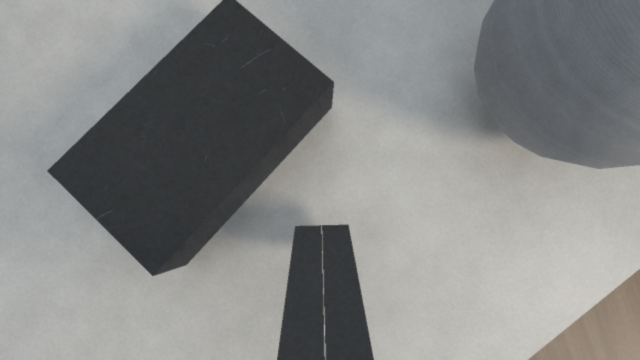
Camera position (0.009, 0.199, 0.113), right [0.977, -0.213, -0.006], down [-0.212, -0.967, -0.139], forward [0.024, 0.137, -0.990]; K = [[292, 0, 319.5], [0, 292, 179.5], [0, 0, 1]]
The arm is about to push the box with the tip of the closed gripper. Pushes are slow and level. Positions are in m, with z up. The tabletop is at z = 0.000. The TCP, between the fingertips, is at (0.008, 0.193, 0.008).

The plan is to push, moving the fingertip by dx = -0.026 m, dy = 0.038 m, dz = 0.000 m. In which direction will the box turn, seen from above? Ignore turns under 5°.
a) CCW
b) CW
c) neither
c

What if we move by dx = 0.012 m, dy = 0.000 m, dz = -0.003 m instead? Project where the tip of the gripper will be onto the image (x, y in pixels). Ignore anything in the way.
(355, 231)
